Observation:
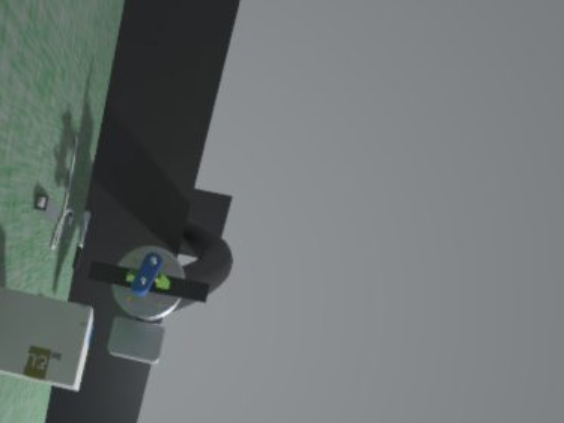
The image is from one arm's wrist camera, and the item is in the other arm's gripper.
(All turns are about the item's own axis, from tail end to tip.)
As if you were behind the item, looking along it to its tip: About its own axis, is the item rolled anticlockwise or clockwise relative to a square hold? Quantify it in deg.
anticlockwise, 15 degrees
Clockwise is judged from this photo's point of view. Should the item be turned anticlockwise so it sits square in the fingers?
yes
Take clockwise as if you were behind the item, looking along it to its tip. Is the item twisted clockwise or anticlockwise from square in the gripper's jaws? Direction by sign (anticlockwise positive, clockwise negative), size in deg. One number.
15
